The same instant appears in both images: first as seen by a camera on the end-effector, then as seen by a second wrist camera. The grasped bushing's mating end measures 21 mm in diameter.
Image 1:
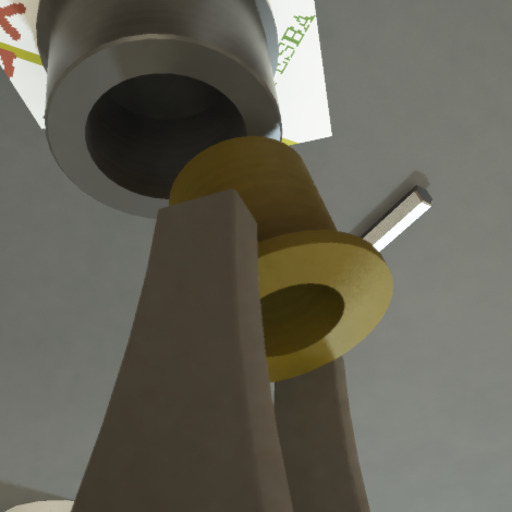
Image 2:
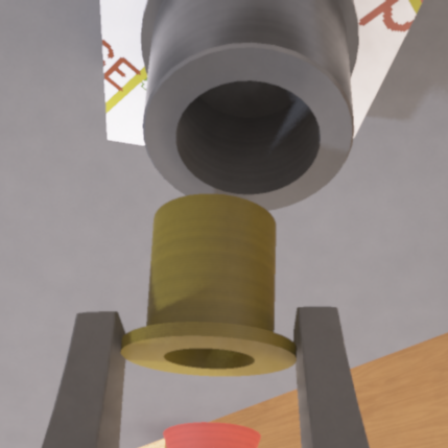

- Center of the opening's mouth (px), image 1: (168, 142)
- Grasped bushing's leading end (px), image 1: (240, 197)
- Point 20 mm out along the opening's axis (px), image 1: (175, 248)
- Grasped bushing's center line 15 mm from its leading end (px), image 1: (270, 273)
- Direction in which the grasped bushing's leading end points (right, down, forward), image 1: [-0.32, -0.81, 0.50]
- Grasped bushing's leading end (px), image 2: (215, 226)
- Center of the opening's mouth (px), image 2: (247, 144)
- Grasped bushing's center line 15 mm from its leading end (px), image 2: (211, 309)
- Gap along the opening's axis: 10.0 mm
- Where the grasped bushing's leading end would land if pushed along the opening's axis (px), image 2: (217, 180)
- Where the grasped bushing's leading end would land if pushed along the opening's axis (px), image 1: (233, 148)
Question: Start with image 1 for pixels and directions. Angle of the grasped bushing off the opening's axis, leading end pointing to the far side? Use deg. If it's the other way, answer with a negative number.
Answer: 3
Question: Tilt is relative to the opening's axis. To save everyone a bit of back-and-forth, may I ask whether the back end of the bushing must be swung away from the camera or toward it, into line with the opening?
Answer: Away
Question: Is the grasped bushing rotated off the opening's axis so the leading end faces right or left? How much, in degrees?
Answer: Left, 10°
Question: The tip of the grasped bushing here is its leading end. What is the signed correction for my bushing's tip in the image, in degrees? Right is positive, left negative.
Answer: 10°
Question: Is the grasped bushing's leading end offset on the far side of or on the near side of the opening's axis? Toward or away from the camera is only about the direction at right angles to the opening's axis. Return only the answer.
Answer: Far side
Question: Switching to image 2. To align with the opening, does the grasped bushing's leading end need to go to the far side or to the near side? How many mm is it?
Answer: Near side, 8.4 mm
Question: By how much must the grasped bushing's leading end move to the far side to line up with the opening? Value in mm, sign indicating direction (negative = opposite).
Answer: -8.4
